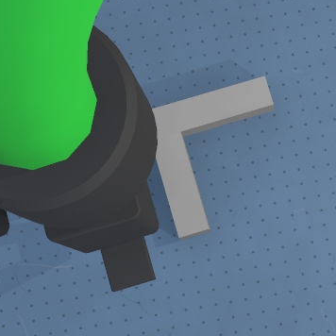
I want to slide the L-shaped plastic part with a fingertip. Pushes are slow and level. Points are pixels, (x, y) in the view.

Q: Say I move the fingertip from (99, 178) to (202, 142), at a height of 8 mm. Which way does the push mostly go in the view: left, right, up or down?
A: right

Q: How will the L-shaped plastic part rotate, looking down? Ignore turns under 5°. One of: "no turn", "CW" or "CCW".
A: no turn
